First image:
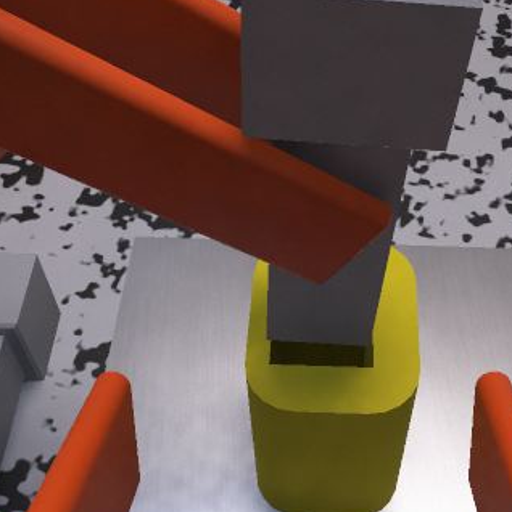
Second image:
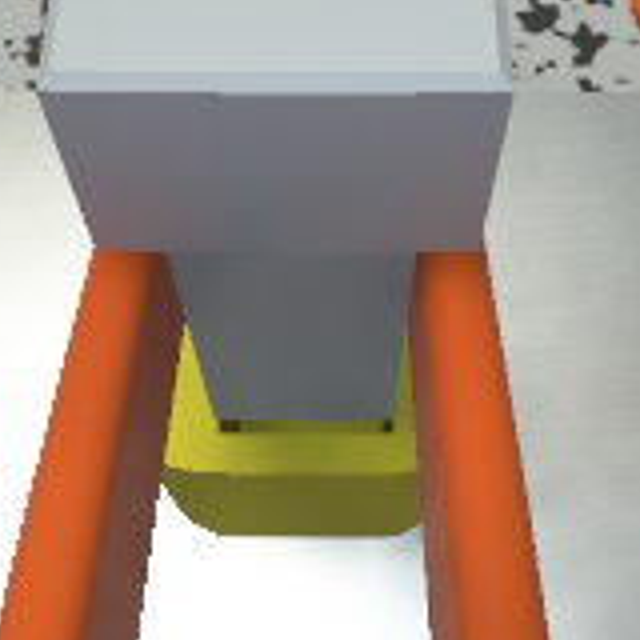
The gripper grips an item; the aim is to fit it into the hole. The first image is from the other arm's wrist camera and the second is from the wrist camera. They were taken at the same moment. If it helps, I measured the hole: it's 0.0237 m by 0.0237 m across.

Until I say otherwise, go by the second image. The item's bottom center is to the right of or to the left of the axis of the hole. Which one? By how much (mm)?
0.1 mm left
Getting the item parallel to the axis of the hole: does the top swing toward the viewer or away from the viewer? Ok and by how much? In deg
3° toward
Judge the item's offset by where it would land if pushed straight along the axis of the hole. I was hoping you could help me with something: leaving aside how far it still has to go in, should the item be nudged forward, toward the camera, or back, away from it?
back
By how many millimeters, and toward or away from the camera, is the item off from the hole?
0.9 mm toward the camera.
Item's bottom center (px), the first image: x=319, y=301
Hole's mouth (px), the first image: x=322, y=323
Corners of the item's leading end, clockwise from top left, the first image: x=272, y=259, x=368, y=265, x=369, y=346, x=266, y=339
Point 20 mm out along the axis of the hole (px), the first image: x=324, y=270
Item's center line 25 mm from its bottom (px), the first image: x=327, y=229
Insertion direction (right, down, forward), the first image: [-0.02, 0.62, 0.79]
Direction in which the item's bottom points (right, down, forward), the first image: [-0.07, 0.62, 0.78]
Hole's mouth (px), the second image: x=306, y=351
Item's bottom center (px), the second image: x=304, y=338
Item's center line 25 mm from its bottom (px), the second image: x=299, y=263
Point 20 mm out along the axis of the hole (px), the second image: x=303, y=305
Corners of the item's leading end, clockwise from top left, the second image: x=221, y=259, x=390, y=259, x=393, y=420, x=214, y=419
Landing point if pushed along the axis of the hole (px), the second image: x=305, y=357
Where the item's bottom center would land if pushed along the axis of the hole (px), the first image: x=319, y=322
